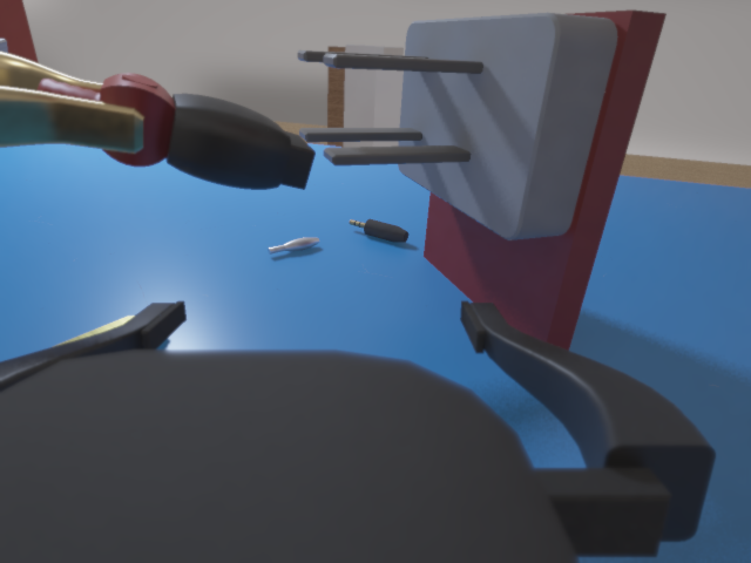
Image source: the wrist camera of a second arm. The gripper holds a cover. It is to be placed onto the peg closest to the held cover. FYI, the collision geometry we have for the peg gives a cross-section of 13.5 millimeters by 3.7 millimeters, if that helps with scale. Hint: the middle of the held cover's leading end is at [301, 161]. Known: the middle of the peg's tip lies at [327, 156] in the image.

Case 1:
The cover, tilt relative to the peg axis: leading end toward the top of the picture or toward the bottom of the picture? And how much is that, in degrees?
15° down
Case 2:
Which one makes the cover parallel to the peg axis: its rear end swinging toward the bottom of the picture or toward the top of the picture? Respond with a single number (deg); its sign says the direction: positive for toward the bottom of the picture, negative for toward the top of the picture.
+15
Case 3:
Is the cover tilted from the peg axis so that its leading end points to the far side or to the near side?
Far side
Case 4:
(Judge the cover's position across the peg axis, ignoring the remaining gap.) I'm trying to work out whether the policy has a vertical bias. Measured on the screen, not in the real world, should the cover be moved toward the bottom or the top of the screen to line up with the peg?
Top
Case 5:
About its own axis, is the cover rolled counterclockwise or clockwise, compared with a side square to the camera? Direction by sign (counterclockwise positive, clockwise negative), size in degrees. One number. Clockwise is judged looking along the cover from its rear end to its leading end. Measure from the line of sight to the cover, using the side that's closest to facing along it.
-12
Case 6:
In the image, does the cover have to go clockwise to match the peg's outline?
No.
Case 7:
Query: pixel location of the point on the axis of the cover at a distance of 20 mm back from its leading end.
[241, 146]
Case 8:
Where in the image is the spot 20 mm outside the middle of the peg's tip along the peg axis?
[268, 158]
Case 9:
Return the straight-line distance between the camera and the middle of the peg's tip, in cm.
16.5 cm
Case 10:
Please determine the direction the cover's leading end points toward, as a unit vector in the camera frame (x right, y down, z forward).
[0.86, 0.11, 0.50]
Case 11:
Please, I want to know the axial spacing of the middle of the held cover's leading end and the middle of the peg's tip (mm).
9
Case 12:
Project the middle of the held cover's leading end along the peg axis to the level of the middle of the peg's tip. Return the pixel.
[328, 160]
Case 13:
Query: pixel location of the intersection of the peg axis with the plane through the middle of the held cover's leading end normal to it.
[301, 157]
